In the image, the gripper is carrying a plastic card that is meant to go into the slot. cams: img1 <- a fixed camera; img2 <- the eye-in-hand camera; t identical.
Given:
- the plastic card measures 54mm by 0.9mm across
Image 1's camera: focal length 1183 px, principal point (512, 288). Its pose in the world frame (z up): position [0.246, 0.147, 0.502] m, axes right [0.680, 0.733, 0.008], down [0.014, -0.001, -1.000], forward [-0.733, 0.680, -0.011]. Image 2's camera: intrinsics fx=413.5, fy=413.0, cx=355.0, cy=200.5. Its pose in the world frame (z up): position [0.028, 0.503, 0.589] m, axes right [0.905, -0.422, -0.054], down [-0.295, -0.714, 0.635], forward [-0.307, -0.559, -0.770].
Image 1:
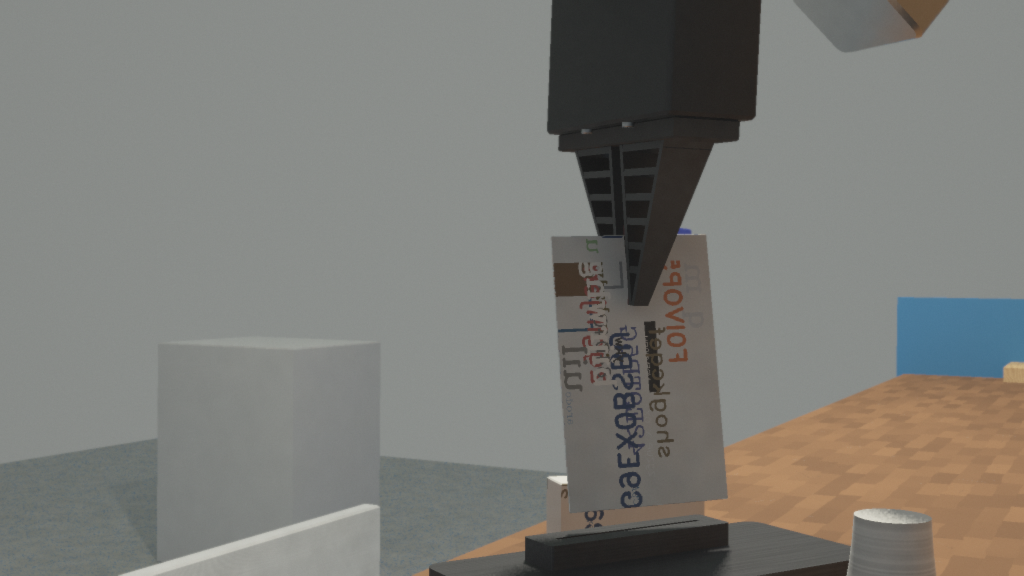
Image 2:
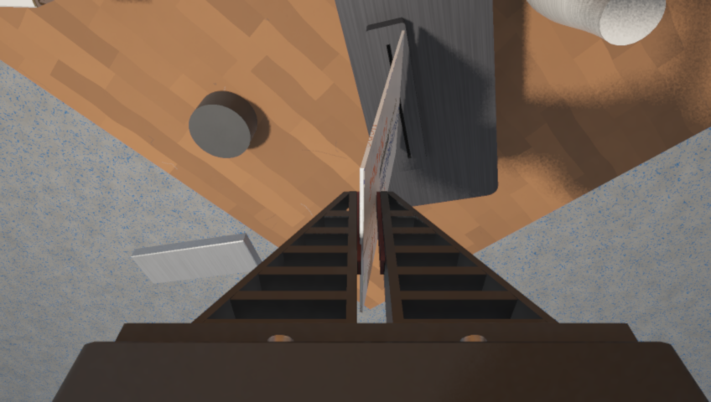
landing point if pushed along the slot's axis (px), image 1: (650, 527)
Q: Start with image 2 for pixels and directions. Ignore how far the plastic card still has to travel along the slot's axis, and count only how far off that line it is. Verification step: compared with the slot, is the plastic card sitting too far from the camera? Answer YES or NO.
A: NO
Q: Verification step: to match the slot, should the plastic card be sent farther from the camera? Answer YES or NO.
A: YES
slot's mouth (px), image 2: (399, 106)
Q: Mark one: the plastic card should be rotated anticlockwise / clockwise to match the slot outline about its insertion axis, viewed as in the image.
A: anticlockwise
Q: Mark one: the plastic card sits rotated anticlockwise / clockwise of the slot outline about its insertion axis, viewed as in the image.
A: clockwise
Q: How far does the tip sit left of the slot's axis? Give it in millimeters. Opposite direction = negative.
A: 0.3
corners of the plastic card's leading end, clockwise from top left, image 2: (401, 34), (404, 34), (395, 149), (393, 149)
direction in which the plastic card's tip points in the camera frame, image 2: [0.19, -0.65, 0.74]
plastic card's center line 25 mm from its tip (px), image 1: (644, 425)
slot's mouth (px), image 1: (629, 529)
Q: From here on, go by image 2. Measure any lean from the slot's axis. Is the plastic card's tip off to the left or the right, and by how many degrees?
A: The right, 7.9°
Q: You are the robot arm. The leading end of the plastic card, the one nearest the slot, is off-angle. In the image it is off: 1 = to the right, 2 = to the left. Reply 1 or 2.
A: 1
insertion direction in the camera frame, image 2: [0.05, -0.64, 0.77]
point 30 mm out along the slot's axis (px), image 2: (402, 143)
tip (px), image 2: (398, 97)
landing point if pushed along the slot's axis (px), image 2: (398, 90)
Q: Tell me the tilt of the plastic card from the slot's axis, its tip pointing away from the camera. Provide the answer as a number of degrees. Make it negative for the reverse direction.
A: -0.9
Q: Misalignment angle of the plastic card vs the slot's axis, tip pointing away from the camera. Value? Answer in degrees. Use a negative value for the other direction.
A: -0.9
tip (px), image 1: (650, 505)
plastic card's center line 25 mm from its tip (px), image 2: (391, 129)
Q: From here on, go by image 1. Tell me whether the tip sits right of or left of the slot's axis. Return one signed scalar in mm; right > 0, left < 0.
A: 6.3
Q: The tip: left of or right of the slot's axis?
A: right
